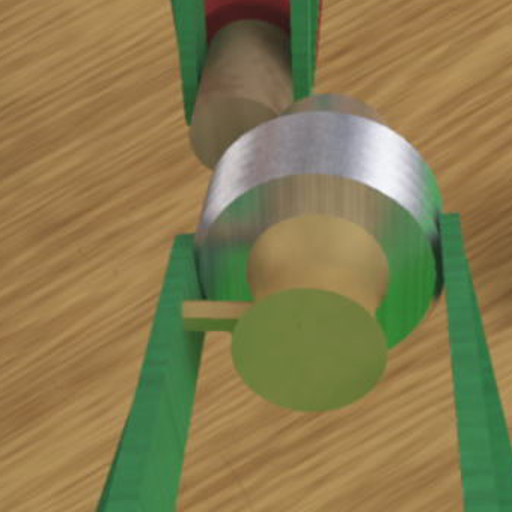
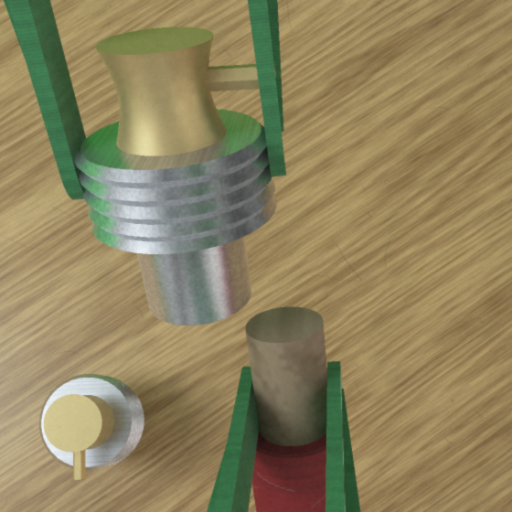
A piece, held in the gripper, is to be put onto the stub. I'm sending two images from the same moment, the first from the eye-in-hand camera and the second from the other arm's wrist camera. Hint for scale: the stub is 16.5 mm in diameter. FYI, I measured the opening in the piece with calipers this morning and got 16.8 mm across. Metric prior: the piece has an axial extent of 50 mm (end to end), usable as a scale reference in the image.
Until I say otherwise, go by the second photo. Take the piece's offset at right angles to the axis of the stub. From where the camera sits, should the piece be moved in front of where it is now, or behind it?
behind
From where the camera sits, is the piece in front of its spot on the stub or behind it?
in front
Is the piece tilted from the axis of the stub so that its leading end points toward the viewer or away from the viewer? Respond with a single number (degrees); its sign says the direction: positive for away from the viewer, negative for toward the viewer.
+6
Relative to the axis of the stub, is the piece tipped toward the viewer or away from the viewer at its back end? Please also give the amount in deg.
toward, 6 degrees
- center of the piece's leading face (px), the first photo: (331, 151)
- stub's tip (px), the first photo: (238, 138)
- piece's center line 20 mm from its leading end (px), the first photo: (323, 220)
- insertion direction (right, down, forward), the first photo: [0.01, -0.58, 0.82]
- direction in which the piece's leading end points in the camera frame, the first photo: [0.02, -0.49, 0.87]
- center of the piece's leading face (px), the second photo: (200, 298)
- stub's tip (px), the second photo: (284, 324)
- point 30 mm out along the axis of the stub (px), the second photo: (268, 185)
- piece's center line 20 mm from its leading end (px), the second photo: (184, 206)
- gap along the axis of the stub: 9.0 mm
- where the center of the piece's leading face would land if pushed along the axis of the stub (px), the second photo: (207, 337)
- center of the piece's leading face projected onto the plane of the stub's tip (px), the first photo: (333, 119)
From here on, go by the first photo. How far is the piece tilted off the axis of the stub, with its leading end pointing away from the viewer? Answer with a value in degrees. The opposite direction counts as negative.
+5
